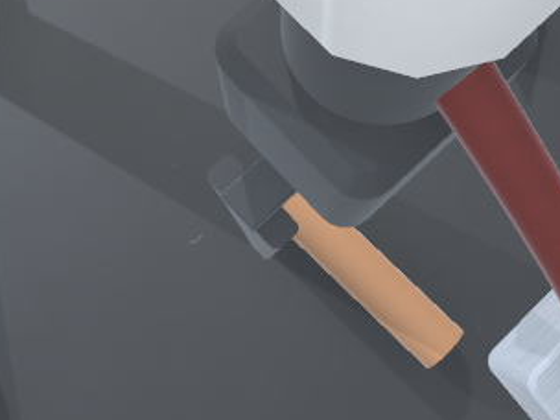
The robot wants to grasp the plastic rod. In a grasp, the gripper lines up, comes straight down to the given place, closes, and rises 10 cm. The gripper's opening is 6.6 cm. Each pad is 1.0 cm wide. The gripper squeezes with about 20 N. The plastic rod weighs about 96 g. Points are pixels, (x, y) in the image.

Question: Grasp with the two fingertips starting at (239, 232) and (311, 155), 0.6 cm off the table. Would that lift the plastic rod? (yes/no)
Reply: yes
